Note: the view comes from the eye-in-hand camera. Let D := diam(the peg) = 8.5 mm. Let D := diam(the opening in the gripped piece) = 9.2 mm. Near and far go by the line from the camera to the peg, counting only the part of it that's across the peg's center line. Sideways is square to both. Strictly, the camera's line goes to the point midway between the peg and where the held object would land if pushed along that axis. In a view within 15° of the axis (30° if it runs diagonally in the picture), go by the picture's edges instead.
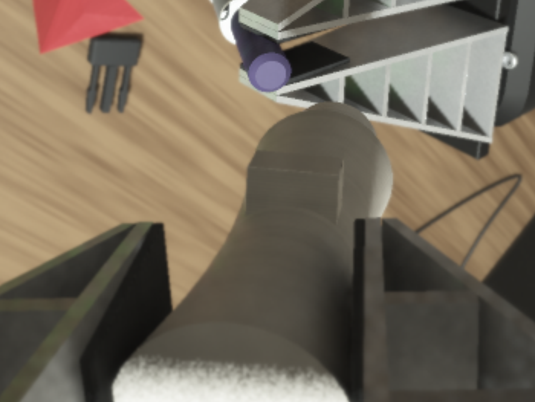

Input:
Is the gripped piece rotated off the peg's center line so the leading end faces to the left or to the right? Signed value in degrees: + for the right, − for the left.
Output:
17
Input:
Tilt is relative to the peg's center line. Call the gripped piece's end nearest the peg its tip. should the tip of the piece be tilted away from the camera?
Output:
no
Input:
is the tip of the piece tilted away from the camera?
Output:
yes
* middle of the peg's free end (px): (270, 75)
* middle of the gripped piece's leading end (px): (333, 144)
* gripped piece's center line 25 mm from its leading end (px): (307, 216)
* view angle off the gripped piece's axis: 23°
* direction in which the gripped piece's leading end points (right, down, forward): [0.09, -0.25, 0.96]
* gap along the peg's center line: 29.4 mm
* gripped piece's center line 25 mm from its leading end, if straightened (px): (380, 236)
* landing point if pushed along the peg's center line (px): (295, 70)
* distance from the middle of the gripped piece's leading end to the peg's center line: 4.8 mm
